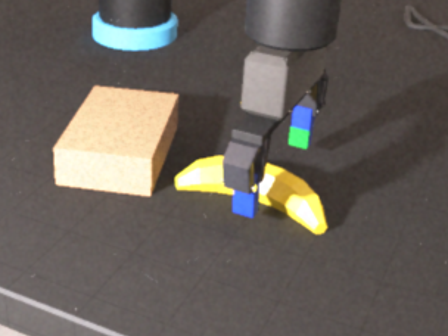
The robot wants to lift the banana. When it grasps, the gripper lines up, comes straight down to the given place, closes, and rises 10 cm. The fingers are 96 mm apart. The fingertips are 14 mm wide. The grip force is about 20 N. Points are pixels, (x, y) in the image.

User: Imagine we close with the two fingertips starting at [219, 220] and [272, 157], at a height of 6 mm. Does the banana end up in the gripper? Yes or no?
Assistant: Yes
